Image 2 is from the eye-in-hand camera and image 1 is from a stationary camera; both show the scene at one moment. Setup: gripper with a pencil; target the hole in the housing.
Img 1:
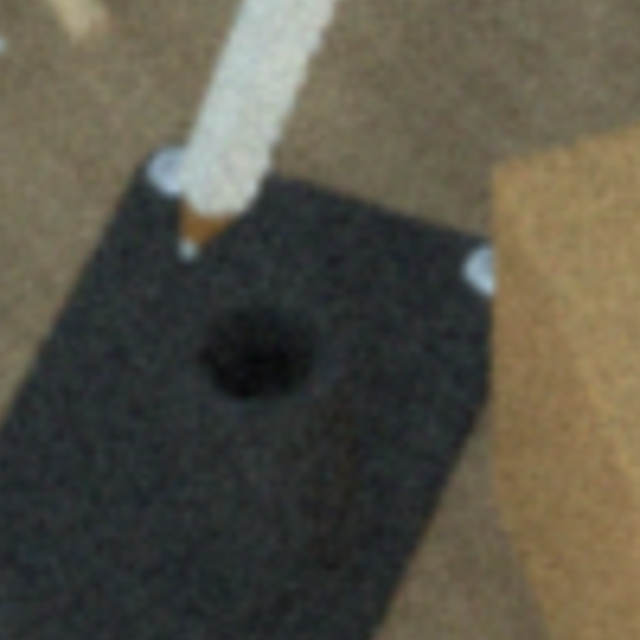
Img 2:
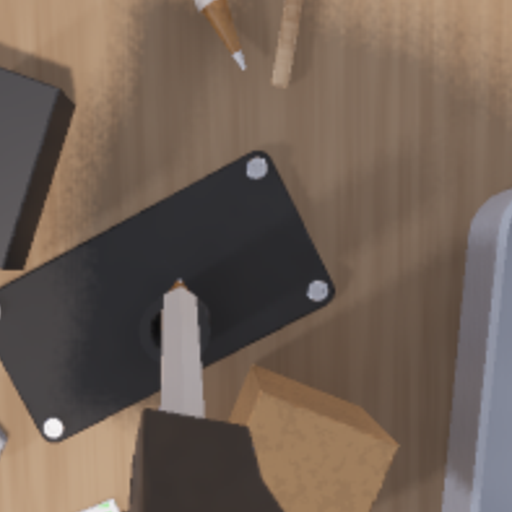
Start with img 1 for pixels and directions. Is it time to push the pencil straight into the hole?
No. Tilt the pencil's tail end 11 degrees left and 11 degrees farther from the camera, pivoting on its leading end. Move the pencil 7 mm right and 12 mm closer to the camera. Then guide it straight in.
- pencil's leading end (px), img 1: (188, 252)
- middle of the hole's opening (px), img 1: (259, 349)
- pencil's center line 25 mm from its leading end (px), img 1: (223, 165)
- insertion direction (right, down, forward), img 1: [-0.14, 0.60, 0.79]
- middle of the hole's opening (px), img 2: (174, 331)
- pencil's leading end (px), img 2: (178, 280)
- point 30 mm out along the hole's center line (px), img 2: (169, 338)
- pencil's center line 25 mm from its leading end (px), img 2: (179, 308)
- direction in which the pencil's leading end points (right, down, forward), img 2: [0.00, -0.43, 0.90]
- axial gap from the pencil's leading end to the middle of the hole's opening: 3 mm
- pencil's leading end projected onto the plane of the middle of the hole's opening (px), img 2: (179, 280)
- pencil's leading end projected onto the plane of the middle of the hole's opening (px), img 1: (189, 265)
